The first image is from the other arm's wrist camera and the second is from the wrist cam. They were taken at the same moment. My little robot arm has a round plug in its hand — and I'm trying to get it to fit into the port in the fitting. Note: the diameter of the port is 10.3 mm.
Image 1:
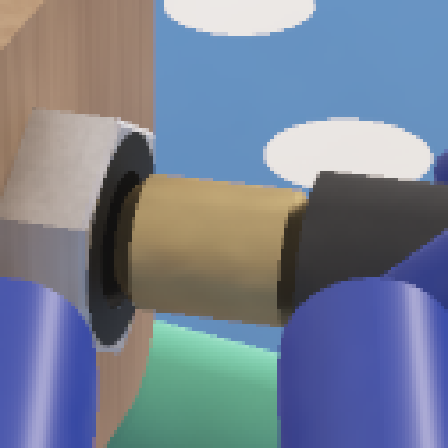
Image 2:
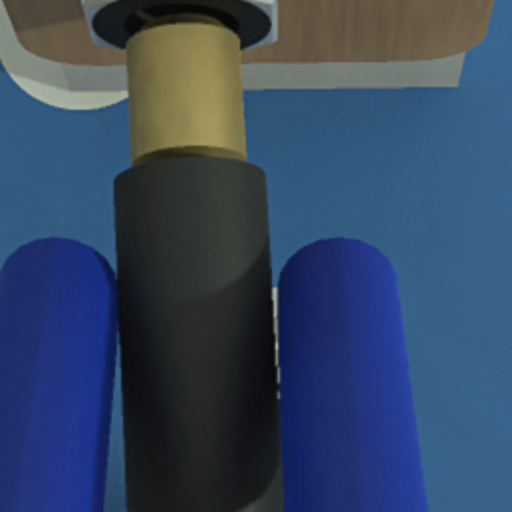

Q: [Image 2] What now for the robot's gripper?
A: Swing the round plug's tail end 3° left, pivoting on its tip. Then push it straight in.
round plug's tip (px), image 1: [126, 239]
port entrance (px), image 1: [122, 239]
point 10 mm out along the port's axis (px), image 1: [253, 258]
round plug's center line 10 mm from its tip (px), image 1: [259, 255]
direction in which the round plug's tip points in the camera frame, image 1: [-0.97, -0.13, 0.19]
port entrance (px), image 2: [181, 25]
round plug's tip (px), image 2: [182, 28]
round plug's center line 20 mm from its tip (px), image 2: [192, 246]
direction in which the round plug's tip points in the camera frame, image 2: [-0.05, -0.98, 0.21]
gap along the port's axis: 0.3 mm
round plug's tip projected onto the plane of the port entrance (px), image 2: [182, 25]
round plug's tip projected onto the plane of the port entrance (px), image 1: [122, 238]
